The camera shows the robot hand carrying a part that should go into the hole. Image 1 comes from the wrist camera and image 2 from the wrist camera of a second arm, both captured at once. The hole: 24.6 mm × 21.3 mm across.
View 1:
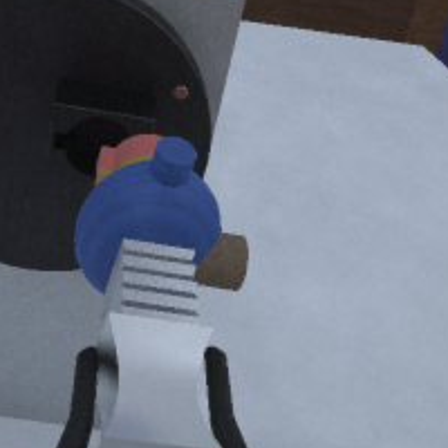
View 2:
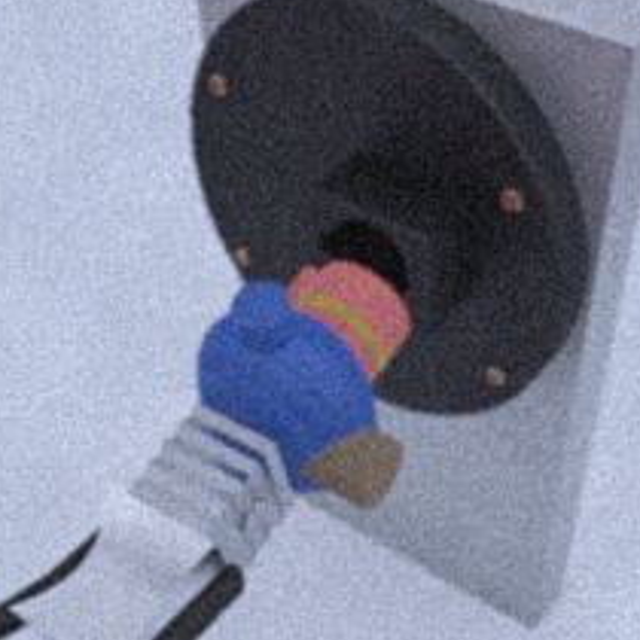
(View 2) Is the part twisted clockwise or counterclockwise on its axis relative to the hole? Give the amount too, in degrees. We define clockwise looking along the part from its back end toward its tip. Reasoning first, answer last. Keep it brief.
Across its tip, its midline runs from (317, 278) to (415, 323)
Matched to the hole, that would run from (318, 280) to (415, 320)
So it's rolled about 4° clockwise
=> Clockwise, 4°
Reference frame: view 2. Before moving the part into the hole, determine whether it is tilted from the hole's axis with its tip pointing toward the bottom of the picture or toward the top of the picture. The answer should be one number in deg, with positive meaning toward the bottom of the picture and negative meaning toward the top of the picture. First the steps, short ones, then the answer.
Tip at (366, 300)
50 mm back along its center line: (217, 495)
If it were straight, that would be at (193, 452)
The difference has a component of 49.2 px toward the bottom of the picture
At about 5.72 px/mm, that's 49.2 / 5.72 = 8.6 mm
Its back end leans asin(8.6 / 50) = 10° that way, so its tip points toward the top of the picture
=> -10
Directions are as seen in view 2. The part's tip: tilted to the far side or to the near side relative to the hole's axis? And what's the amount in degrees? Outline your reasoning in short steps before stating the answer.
If it were straight, the part would be seen about 52° from end-on
It's seen about 61° from end-on
Its back end leans 61 - 52 = 9° to the far side, so its tip points to the near side
=> Near side, 9°
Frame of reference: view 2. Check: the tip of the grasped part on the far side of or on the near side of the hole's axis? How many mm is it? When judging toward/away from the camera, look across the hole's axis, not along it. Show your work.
View 2: tip at (366, 300), hole at (369, 262)
View 1: tip at (147, 160), hole at (98, 147)
Let g be the gap along the axis, d the offset away from view 2's camera, and s the offset downward in view 2
s ≈ 5.4 mm
In view 2 it looks 5.1 mm out along the axis: 0.77 g + 0.63 d - 0.01 s = 5.1
In view 1 it looks 14.0 mm across the axis (right is positive): -0.65 d + 0.76 s = 14.0
Solving: g = 19.2 mm, d = -15.2 mm
=> Near side, 15.2 mm
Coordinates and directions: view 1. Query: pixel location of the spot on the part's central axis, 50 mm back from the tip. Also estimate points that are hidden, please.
(147, 309)
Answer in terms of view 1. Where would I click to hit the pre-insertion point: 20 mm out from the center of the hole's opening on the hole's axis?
(94, 181)
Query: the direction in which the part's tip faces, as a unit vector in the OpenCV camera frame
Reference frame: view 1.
[-0.01, -0.56, 0.83]
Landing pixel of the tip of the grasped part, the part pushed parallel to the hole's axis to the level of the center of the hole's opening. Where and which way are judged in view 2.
(421, 251)
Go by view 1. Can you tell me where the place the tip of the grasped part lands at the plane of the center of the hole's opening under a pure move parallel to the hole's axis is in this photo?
(147, 129)
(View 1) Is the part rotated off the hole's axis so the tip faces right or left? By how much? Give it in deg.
Left, 1°
